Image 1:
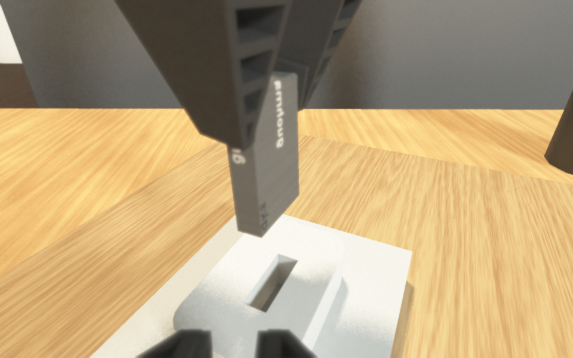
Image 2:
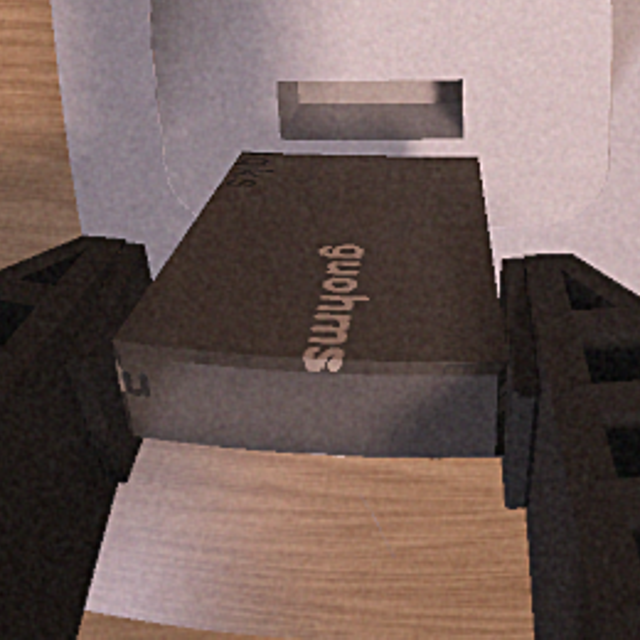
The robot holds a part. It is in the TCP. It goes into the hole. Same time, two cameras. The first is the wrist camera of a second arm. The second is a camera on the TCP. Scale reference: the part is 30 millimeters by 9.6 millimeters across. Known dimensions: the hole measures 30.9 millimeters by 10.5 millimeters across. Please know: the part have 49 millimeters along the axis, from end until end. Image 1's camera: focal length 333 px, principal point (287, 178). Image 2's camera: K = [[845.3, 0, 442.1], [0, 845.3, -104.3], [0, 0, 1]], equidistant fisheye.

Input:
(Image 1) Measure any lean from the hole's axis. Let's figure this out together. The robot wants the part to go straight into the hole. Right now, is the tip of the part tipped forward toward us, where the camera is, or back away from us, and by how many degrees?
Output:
Forward toward us, 2 degrees.
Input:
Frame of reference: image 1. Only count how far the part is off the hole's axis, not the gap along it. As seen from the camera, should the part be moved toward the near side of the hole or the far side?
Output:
near
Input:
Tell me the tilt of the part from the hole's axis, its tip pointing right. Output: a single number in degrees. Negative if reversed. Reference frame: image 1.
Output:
2
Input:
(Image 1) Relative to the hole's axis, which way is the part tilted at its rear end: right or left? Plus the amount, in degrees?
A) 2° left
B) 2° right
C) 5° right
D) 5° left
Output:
A
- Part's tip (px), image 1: (271, 213)
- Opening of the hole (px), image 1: (272, 280)
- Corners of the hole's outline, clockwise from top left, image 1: (277, 253), (298, 260), (266, 312), (242, 303)
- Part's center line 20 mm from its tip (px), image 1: (267, 165)
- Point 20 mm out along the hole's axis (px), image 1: (271, 243)
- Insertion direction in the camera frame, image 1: [-0.01, 0.86, 0.50]
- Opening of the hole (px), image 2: (369, 110)
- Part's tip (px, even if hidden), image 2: (360, 188)
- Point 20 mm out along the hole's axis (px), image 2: (358, 156)
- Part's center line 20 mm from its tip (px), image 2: (343, 255)
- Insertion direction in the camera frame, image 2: [0.00, -0.08, 1.00]
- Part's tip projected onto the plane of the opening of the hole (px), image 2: (378, 105)
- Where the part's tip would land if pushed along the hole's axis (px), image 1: (272, 276)
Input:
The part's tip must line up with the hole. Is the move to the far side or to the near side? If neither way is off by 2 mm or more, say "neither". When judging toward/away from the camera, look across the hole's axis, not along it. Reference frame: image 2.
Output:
neither
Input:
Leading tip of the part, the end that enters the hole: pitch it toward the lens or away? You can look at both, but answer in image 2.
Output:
Toward the lens
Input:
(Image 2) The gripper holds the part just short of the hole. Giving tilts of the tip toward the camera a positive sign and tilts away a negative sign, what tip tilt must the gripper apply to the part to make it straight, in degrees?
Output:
+3°
